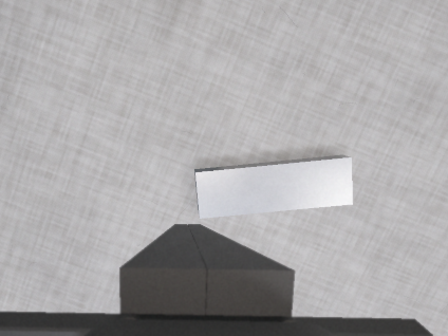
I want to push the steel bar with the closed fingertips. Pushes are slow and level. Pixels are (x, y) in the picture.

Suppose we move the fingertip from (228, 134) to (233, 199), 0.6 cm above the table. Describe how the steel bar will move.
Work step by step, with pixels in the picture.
In the picture, it goes mostly down.
The center of mass is at (271, 186).
The push's line passes left of the center of mass.
Pushing down, left of the center of mass, turns it counterclockwise.
Answer: It slides, and turns counterclockwise by about 30° (seen from above).
